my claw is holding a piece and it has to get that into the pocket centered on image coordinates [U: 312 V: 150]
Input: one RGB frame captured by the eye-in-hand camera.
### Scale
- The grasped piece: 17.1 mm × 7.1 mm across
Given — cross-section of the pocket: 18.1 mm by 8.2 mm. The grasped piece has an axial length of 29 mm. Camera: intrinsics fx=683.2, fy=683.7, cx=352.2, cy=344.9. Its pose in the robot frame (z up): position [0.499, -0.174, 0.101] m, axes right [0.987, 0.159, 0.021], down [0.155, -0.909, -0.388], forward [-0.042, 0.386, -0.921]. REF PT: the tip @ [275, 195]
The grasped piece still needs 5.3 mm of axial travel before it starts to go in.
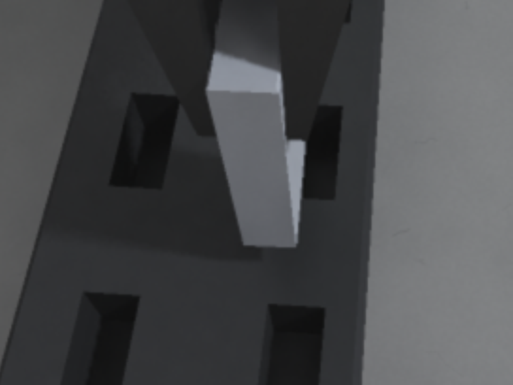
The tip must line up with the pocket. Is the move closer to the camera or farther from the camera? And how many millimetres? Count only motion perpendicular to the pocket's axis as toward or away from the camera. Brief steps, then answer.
Tip at [275, 195], pocket at [312, 150]
Gap along the axis ≈ 5.3 mm
Pushed straight in, it lands at [278, 216]
Its miss has a component of 63.5 px closer to the camera
Scale that way ≈ 5.47 px/mm
Offset = 63.5 / 5.47 = 11.6 mm
Answer: 11.6 mm farther

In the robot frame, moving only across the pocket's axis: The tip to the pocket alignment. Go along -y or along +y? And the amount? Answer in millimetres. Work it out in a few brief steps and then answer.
Move right ≈ 6.1 mm, along [0.96, 0.26, 0.00]
Move farther from the camera ≈ 11.6 mm, along [-0.26, 0.96, 0.00]
y: 6.1 × 0.26 + 11.6 × 0.96 = 12.7 mm
Answer: 12.7 mm +y

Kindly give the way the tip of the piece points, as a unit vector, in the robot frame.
[0.00, 0.00, -1.00]

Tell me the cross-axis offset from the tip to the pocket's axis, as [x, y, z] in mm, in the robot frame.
[2.8, 12.8, 0.0]

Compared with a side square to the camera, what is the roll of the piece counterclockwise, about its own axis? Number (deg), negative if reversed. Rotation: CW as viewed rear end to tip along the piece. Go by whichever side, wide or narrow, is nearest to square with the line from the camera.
-12

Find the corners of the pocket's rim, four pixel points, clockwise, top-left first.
[292, 102], [343, 106], [334, 200], [280, 197]

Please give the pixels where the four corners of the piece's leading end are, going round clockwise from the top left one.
[256, 145], [304, 147], [296, 248], [244, 246]

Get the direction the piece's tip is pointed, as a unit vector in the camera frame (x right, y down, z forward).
[-0.02, 0.39, 0.92]

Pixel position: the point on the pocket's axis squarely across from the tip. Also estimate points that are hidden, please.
[311, 126]

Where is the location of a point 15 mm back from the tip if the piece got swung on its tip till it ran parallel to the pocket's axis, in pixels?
[265, 122]
